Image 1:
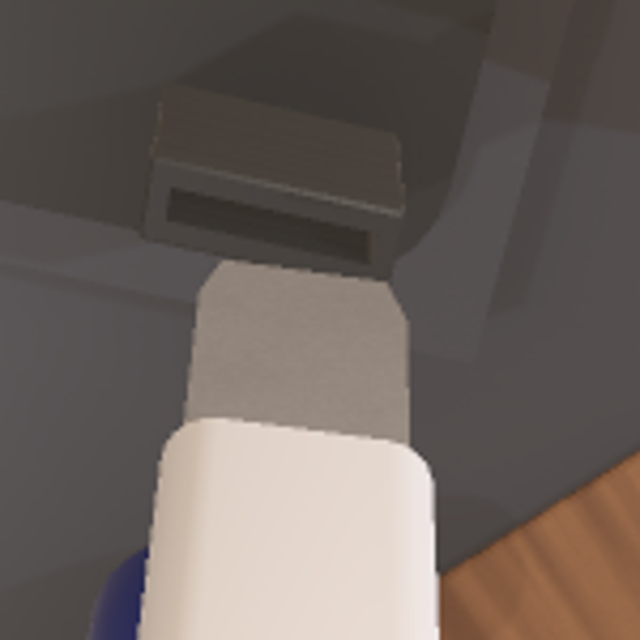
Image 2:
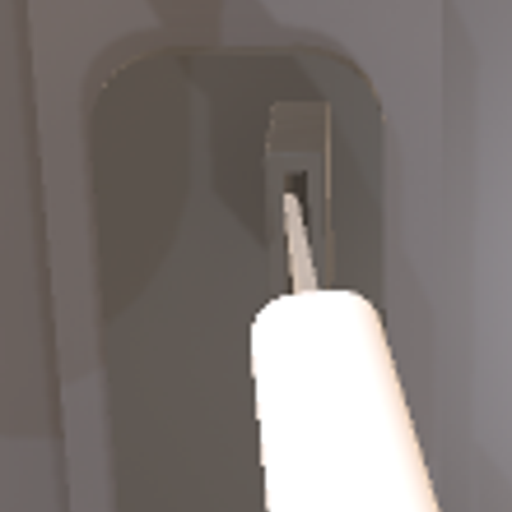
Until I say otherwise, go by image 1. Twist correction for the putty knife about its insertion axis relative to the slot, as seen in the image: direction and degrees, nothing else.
clockwise 4°
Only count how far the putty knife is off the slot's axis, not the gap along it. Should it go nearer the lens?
Yes
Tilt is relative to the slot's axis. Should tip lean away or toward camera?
away
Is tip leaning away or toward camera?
toward
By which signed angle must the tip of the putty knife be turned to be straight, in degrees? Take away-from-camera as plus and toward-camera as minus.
+6°
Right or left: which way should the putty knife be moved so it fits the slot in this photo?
left
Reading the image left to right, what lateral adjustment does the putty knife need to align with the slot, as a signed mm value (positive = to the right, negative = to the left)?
-3.4 mm
